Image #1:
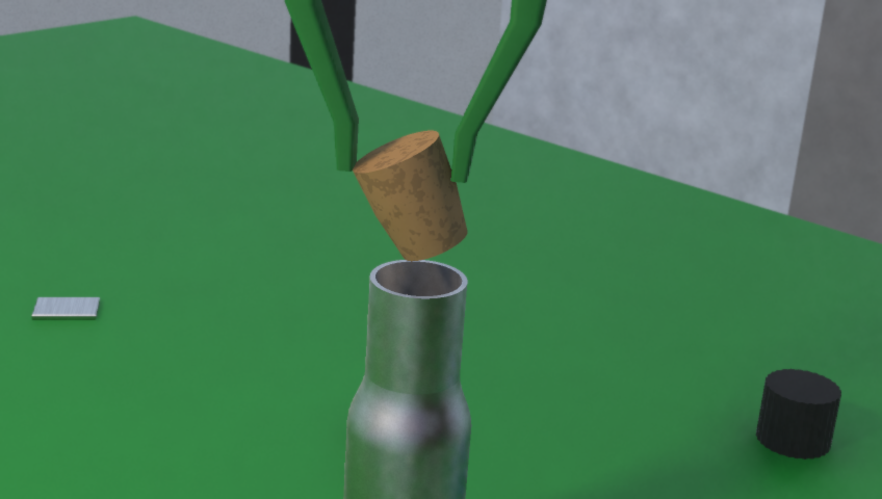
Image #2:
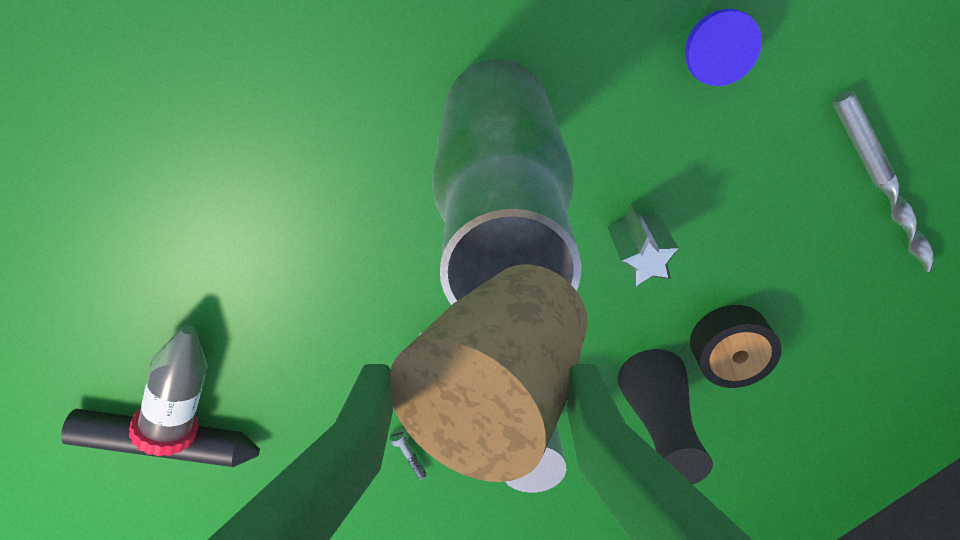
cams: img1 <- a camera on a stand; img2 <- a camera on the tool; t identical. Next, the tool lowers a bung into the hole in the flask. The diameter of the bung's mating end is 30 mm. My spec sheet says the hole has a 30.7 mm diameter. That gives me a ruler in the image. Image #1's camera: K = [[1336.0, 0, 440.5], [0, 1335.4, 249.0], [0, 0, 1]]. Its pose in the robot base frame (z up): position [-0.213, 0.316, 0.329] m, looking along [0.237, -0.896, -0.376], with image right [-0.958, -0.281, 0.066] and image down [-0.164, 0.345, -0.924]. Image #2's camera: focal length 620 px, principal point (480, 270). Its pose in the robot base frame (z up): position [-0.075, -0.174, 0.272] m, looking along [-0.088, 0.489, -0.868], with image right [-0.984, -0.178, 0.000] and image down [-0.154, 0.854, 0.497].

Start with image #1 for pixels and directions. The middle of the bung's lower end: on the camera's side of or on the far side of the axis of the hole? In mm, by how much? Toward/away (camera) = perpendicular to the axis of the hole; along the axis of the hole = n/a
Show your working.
Image #1: leading end at (435, 243), hole at (418, 278)
Image #2: leading end at (535, 312), hole at (510, 273)
Let g be the gap along the axis, d the offset away from image #1's camera, and s the offset to the right in image #1
s ≈ 5.0 mm
In image #1 it looks 12.3 mm out along the axis: 0.92 g + 0.4 d = 12.3
In image #2 it looks 9.1 mm out along the axis: 0.5 g - 0.86 d + 0.01 s = 9.1
Solving: g = 14.3 mm, d = -2.2 mm
Answer: camera's side, 2.2 mm
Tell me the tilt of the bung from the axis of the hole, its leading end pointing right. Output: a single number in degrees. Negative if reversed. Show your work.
Leading end at (435, 243)
30 mm back along its center line: (402, 167)
If it were straight, that would be at (441, 162)
The difference has a component of 38.4 px left
At about 2.95 px/mm, that's 38.4 / 2.95 = 13.0 mm
Its tail end leans asin(13.0 / 30) = 26° that way, so its leading end points right
Answer: 26
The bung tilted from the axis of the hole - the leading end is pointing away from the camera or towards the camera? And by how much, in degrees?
towards, 1 degree
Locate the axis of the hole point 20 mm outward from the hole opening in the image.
(422, 225)
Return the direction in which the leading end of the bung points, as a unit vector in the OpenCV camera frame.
[0.37, 0.87, 0.32]
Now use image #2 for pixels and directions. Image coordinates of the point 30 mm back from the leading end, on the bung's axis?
(477, 394)
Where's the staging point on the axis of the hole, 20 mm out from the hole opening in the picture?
(514, 320)
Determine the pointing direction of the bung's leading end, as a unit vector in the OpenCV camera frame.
[0.44, -0.46, 0.77]
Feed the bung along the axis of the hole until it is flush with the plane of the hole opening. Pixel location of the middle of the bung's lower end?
(531, 279)
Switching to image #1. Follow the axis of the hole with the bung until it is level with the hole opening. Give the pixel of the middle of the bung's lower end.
(432, 281)
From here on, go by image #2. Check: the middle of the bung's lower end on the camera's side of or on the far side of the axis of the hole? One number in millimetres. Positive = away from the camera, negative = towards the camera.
2.3
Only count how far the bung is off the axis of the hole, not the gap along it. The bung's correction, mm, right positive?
-4.9 mm
